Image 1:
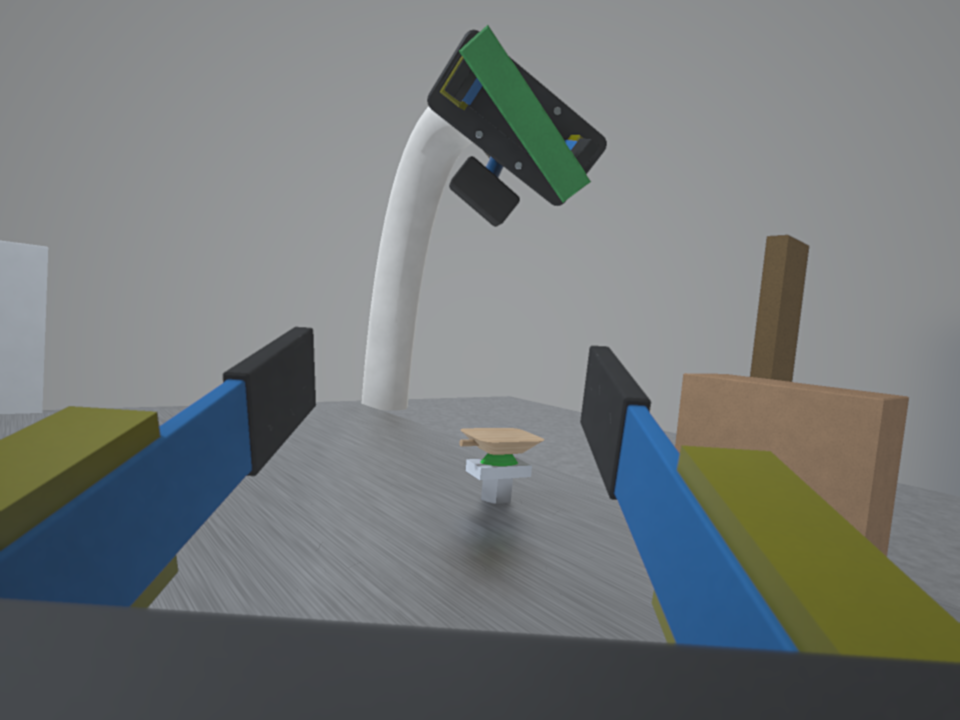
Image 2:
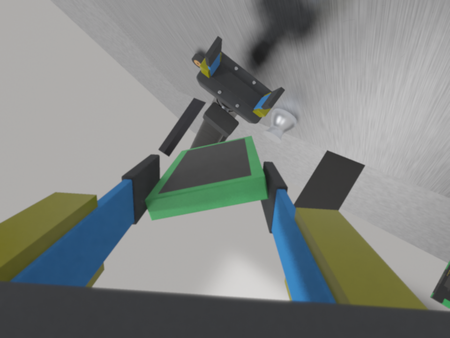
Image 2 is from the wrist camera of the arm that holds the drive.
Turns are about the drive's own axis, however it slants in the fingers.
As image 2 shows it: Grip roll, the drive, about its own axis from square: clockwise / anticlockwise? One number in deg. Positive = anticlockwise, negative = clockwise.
16.2
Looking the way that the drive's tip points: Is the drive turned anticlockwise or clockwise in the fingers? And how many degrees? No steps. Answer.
anticlockwise, 16.2°
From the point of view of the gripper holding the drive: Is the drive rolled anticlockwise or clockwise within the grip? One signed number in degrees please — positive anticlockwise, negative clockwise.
16.2
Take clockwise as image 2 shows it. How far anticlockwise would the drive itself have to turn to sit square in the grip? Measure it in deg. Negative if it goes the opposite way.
-16.2
